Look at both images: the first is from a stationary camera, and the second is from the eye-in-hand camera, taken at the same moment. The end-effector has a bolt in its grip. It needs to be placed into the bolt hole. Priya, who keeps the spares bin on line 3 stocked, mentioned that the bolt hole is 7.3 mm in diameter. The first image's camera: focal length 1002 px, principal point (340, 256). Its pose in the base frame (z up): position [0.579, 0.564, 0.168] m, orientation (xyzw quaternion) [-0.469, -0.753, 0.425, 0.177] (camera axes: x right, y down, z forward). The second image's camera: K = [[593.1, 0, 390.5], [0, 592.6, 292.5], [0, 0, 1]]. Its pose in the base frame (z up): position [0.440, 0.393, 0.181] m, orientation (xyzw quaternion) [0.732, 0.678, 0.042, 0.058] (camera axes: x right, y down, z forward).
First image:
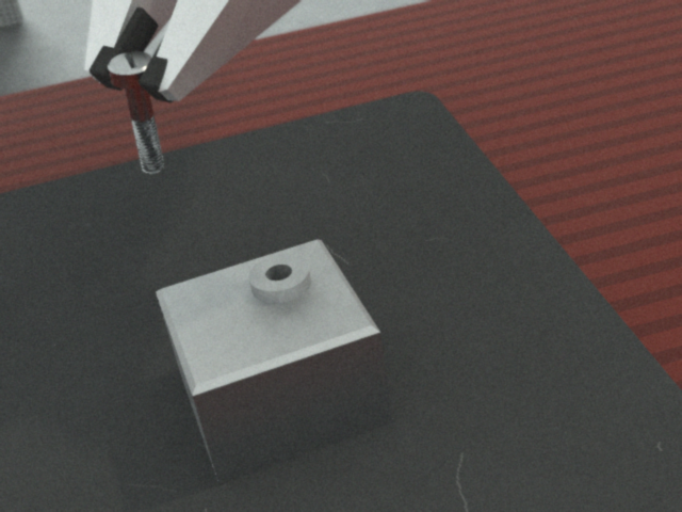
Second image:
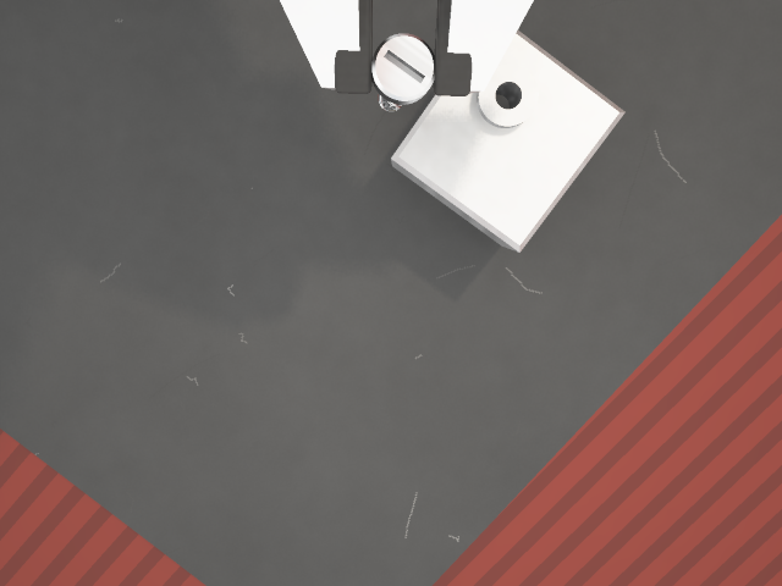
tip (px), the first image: (153, 168)
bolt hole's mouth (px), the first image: (278, 272)
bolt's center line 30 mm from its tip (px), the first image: (131, 65)
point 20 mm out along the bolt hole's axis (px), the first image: (265, 209)
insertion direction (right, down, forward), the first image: [0.13, 0.81, 0.58]
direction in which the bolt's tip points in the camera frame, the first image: [0.06, 0.78, 0.63]
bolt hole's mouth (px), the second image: (508, 95)
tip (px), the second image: (390, 98)
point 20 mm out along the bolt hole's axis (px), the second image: (523, 79)
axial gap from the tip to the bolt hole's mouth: 28.5 mm
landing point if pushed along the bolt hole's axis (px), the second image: (392, 117)
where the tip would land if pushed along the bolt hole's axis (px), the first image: (178, 255)
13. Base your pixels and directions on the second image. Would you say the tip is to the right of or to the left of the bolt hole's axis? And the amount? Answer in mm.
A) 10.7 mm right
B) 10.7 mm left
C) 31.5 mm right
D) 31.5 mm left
D
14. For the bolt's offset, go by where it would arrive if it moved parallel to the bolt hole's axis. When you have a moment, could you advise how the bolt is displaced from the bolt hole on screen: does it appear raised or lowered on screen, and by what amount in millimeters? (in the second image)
Lowered, 5.7 mm
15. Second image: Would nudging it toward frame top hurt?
No
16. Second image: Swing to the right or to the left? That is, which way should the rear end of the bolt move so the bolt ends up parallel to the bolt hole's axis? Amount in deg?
left, 5.3°
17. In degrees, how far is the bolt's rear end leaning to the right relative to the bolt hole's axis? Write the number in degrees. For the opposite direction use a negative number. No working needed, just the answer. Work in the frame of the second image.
5.3
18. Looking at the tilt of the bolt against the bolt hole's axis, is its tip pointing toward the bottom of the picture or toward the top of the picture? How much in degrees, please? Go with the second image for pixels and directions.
up, 0.3°
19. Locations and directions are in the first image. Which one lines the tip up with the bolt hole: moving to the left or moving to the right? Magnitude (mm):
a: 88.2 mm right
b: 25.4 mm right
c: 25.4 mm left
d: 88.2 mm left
b
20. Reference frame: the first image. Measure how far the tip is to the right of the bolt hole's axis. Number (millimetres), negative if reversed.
-25.4
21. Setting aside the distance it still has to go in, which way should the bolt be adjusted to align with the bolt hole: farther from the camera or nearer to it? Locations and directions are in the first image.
Nearer
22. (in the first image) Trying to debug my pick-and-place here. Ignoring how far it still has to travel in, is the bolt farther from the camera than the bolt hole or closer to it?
Farther
